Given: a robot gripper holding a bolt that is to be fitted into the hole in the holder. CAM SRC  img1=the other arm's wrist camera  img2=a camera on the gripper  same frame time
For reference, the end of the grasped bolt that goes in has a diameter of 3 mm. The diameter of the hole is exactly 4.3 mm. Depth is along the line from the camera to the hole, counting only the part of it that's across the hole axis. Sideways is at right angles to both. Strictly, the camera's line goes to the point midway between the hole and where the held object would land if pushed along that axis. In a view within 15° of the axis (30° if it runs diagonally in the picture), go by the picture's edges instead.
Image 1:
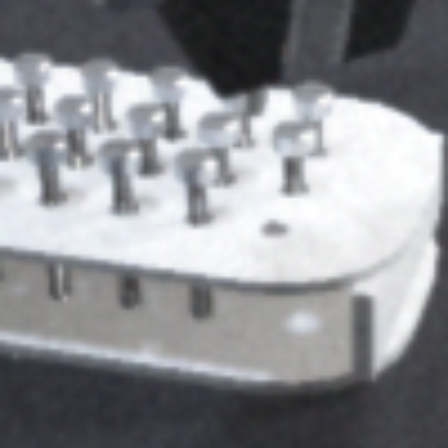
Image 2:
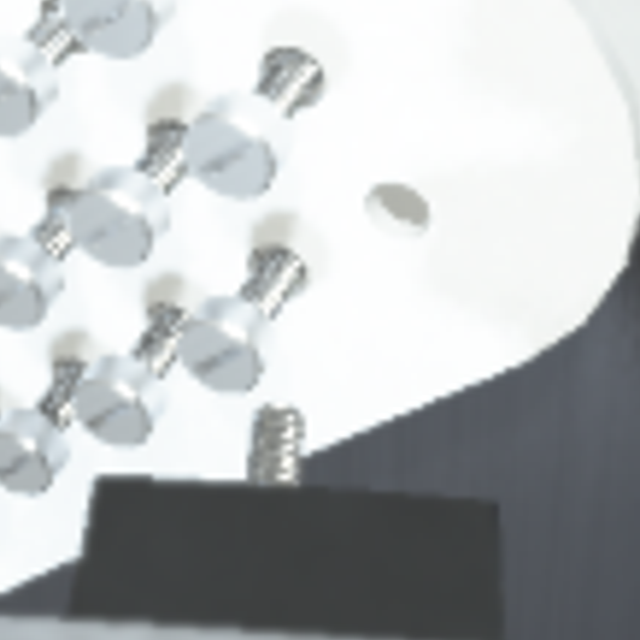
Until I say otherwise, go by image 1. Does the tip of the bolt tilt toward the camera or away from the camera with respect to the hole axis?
away
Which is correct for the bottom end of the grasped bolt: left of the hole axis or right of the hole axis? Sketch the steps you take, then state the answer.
Tip at [254, 111], hole at [273, 229]
Gap along the axis ≈ 18.0 mm
Pushed straight in, it lands at [258, 233]
Its miss has a component of 15.2 px left
Scale that way ≈ 7.71 px/mm
Offset = 15.2 / 7.71 = 2.0 mm
Answer: left
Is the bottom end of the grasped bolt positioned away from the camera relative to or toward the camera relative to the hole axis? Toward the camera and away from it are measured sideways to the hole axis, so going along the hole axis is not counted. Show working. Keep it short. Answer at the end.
Image 1: tip at [254, 111], hole at [273, 229]
Image 2: tip at [278, 417], hole at [397, 211]
Let g be the gap along the axis, d the offset away from image 1's camera, and s the offset to the right in image 1
s ≈ -2.0 mm
In image 1 it looks 14.7 mm out along the axis: 0.85 g + 0.53 d = 14.7
In image 2 it looks 0.7 mm across the axis (right is positive): -0.99 d + 0.12 s = 0.7
Solving: g = 17.9 mm, d = -0.9 mm
Answer: toward
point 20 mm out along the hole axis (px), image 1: [270, 93]
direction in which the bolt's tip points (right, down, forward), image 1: [-0.08, 0.58, 0.81]
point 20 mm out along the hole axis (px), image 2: [267, 410]
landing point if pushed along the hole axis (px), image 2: [392, 240]
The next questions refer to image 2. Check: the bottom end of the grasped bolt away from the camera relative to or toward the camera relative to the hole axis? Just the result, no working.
away
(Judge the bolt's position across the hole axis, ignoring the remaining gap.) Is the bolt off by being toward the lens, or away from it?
Away from the lens, 2.1 mm.
